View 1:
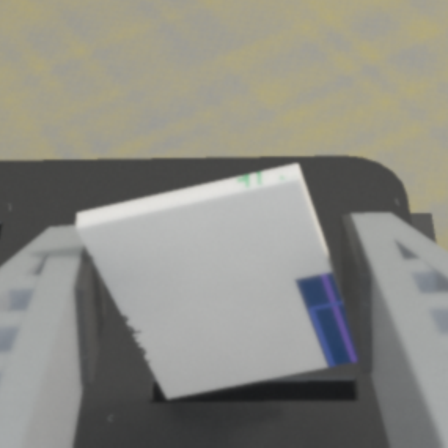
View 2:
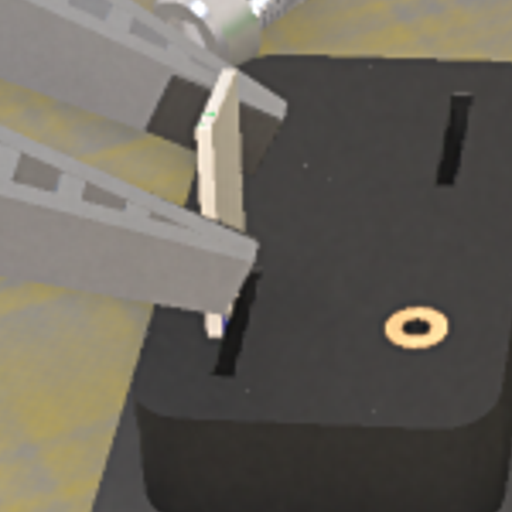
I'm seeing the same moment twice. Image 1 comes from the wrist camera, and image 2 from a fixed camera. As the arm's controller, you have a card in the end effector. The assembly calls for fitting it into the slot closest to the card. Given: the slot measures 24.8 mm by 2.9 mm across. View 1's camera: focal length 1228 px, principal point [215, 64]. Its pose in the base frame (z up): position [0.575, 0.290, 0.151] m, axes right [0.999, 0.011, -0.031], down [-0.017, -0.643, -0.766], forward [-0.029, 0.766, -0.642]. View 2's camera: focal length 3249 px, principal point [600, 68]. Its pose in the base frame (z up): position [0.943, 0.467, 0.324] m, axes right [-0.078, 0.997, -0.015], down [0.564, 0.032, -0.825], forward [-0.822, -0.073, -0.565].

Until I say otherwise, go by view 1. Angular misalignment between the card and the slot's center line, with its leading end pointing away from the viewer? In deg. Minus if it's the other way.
+1

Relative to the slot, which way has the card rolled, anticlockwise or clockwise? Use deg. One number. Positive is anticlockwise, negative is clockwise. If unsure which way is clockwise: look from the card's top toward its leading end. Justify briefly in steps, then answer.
Across its leading end, its midline runs from [167, 392] to [361, 353]
Matched to the slot, that would run from [167, 388] to [362, 357]
So it's rolled about 2° anticlockwise
So: +2

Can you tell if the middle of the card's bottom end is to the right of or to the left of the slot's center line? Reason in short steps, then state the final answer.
Leading end at [263, 373], slot at [253, 389]
Gap along the axis ≈ 4.4 mm
Pushed straight in, it lands at [263, 395]
Its miss has a component of 10.2 px to the right
Scale that way ≈ 8.18 px/mm
Offset = 10.2 / 8.18 = 1.2 mm
So: right

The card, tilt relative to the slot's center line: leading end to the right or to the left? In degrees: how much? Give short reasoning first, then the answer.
Leading end at [263, 373]
30 mm back along its center line: [190, 208]
If it were straight, that would be at [261, 198]
The difference has a component of 70.9 px to the left
At about 9.59 px/mm, that's 70.9 / 9.59 = 7.4 mm
Its top leans asin(7.4 / 30) = 14° that way, so its leading end points to the right
So: right, 14 degrees

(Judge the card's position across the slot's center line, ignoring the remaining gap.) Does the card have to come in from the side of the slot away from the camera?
No

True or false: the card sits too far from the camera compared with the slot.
False
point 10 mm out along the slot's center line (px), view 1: [252, 338]
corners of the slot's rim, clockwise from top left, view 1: [153, 380], [354, 378], [355, 398], [151, 400]
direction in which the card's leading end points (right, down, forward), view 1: [0.28, 0.73, 0.62]
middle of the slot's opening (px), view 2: [237, 320]
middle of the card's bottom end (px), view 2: [227, 302]
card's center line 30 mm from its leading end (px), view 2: [217, 111]
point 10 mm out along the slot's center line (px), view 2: [231, 267]
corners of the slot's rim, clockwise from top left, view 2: [241, 268], [260, 269], [232, 375], [212, 374]
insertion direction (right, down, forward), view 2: [0.02, 0.82, 0.56]
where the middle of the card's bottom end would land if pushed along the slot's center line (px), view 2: [229, 325]
